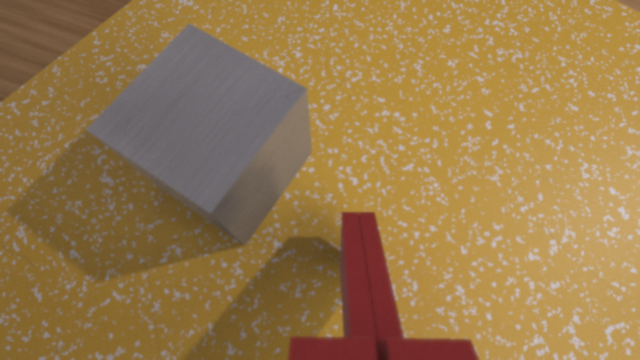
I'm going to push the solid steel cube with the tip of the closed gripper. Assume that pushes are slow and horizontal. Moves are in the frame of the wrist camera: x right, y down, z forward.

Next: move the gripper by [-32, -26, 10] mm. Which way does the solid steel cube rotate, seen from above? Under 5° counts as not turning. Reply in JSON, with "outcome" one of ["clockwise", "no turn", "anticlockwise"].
{"outcome": "anticlockwise"}

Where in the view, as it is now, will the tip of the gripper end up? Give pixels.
[259, 157]

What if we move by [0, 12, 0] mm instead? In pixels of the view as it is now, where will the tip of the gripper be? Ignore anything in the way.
[356, 276]

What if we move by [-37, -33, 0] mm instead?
[237, 132]

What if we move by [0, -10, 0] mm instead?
[356, 206]

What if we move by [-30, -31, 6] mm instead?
[264, 143]
